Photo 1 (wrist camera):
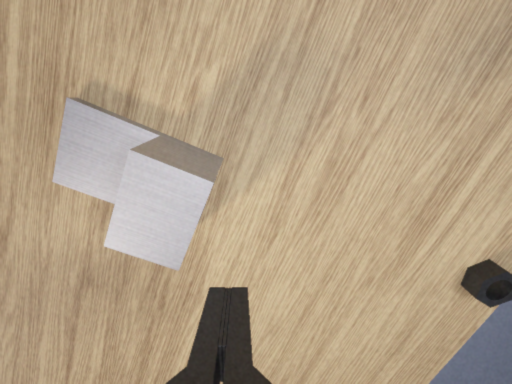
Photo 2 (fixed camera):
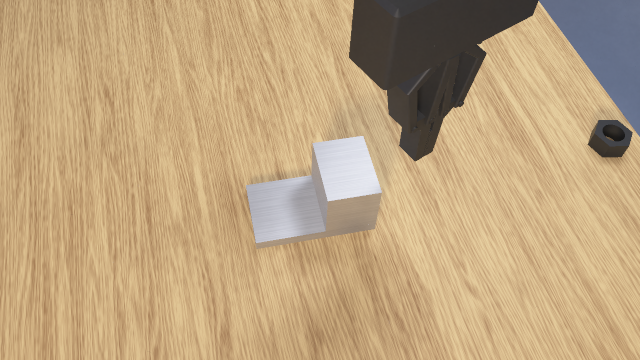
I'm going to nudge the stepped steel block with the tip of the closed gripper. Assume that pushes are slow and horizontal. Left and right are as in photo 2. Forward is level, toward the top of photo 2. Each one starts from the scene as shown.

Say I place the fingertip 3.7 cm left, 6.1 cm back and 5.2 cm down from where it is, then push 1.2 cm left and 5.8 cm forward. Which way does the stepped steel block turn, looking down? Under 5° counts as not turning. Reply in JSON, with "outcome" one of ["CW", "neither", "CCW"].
{"outcome": "CCW"}

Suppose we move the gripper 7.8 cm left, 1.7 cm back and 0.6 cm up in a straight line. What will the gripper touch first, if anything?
Nothing

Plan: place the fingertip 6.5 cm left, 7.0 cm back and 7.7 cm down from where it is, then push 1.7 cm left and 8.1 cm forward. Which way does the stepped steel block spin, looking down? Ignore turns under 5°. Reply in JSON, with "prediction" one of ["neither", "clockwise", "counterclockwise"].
{"prediction": "clockwise"}

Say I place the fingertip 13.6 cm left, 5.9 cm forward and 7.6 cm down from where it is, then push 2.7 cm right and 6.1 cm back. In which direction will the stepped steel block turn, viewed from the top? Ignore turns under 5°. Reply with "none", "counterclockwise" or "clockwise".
counterclockwise
